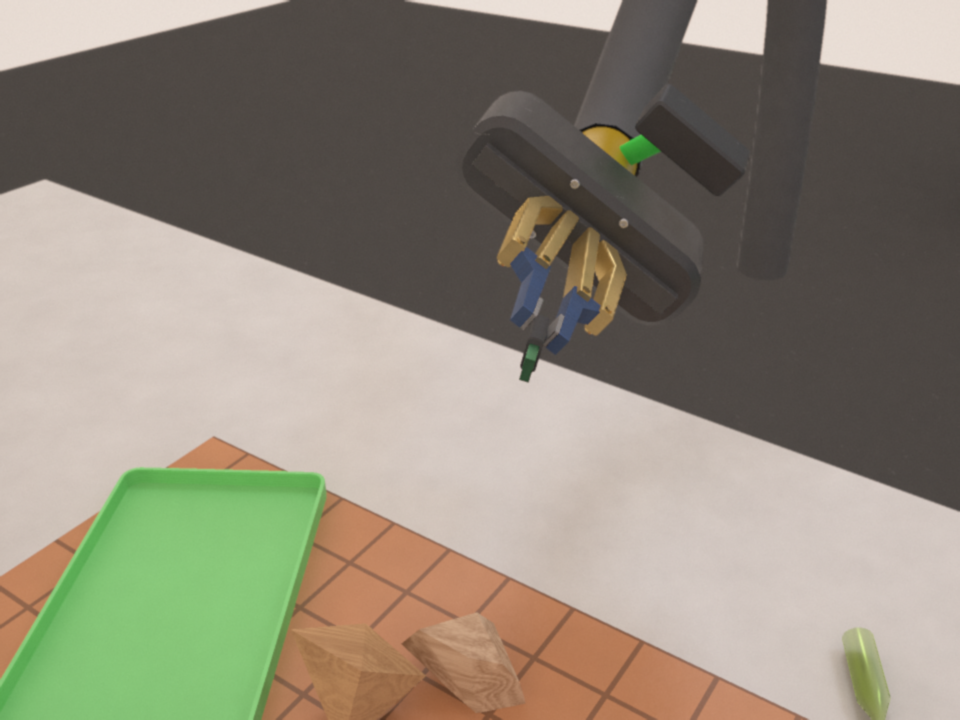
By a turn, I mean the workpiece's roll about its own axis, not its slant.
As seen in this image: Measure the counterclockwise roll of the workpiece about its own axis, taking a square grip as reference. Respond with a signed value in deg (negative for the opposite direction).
23

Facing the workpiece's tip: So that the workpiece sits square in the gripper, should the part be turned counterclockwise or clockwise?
clockwise

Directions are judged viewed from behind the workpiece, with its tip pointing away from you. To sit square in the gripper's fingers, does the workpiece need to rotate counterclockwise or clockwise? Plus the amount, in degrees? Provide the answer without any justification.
counterclockwise, 23 deg

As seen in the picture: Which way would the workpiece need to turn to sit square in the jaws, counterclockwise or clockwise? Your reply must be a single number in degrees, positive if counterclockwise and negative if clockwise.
-23
